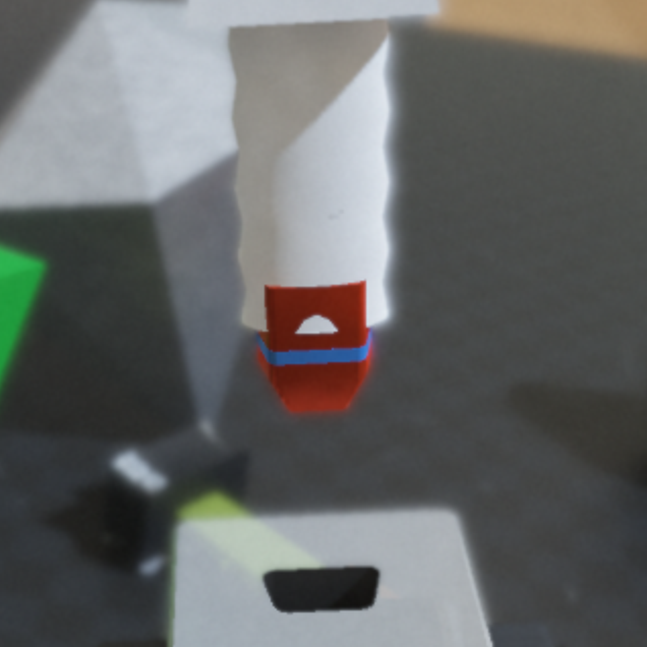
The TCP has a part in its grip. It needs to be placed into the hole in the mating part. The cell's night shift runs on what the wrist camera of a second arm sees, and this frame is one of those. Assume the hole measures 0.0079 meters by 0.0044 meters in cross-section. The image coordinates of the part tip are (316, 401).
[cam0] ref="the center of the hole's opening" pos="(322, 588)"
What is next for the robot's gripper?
It's lined up and straight, so slide it straight in.

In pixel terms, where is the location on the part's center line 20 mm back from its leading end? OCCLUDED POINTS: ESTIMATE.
(309, 87)

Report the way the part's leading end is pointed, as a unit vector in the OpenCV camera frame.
[0.05, 0.89, 0.45]

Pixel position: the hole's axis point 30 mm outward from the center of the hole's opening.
(312, 166)

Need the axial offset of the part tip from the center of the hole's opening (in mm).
14.6 mm

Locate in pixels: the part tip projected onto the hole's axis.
(318, 400)

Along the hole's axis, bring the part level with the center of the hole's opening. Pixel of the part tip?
(321, 590)
